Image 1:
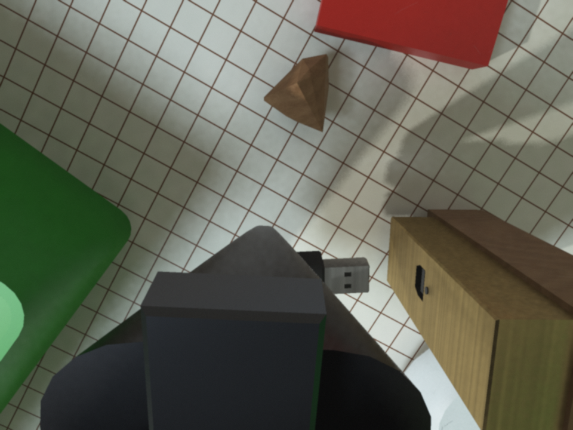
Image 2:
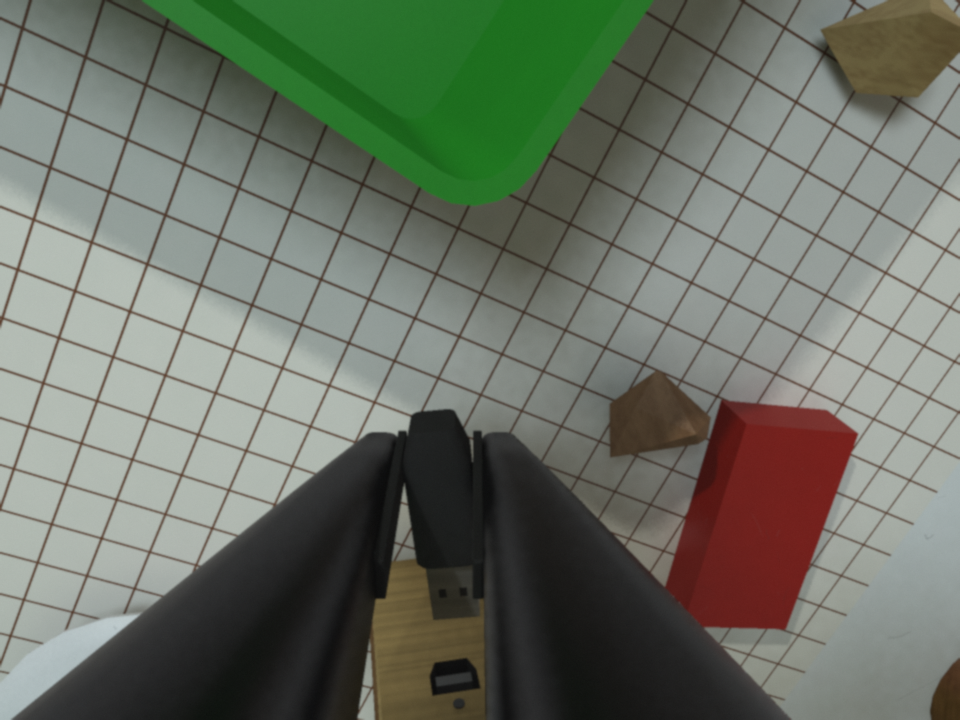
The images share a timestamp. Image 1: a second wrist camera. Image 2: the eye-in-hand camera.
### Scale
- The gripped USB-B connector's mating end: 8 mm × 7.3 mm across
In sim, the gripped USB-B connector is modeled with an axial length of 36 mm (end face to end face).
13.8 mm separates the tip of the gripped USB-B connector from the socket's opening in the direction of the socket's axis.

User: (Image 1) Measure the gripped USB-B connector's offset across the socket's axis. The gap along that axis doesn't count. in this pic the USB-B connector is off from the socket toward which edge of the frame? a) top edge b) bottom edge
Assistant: a

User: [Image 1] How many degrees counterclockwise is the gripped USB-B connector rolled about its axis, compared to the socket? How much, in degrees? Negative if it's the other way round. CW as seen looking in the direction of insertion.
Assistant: -9.3

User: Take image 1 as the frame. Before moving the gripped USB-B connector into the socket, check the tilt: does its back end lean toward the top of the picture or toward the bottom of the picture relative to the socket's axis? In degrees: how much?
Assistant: 3.3 deg down

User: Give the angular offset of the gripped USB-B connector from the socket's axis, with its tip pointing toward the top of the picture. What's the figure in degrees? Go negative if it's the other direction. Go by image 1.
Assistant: +3.3

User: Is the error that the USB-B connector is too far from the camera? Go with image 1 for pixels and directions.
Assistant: Yes
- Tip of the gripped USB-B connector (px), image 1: [367, 272]
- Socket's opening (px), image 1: [419, 281]
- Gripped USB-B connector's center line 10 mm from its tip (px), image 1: [329, 274]
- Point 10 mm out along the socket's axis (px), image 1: [382, 280]
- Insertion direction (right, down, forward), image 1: [1.00, 0.01, 0.01]
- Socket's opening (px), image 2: [453, 675]
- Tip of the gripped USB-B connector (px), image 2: [457, 605]
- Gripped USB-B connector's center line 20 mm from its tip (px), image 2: [444, 508]
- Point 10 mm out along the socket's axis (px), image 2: [450, 631]
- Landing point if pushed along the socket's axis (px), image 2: [460, 666]
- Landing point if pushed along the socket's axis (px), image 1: [418, 273]

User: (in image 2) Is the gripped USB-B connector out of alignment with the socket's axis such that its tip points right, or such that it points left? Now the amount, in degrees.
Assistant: 3.5 deg right
